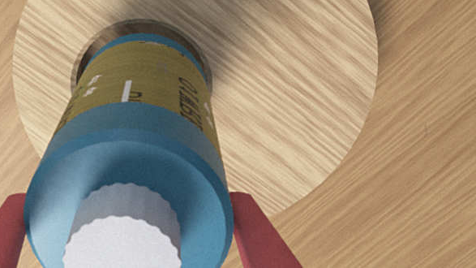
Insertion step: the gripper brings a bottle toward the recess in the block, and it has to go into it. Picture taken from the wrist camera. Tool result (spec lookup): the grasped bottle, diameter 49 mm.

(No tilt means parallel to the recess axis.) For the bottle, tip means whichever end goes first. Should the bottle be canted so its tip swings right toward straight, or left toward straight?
Left

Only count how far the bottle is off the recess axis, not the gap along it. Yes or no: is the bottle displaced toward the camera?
No

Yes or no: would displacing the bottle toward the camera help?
Yes

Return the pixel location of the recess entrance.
(141, 87)

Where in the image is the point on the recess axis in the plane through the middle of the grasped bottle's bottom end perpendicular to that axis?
(141, 88)

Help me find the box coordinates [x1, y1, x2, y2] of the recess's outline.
[75, 23, 207, 146]

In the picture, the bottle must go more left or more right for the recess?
More left

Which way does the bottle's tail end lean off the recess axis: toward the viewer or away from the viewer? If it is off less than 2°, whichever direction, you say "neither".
neither

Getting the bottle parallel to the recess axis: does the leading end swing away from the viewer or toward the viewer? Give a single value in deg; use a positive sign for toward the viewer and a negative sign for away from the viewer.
1

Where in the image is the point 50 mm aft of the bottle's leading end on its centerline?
(135, 156)

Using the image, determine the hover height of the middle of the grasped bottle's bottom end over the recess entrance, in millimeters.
1.2 mm

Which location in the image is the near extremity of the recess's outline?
(142, 23)

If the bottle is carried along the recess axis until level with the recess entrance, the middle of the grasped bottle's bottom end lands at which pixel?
(143, 91)

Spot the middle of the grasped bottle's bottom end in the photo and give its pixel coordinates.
(143, 92)

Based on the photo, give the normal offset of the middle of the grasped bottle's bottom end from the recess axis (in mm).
1.9 mm
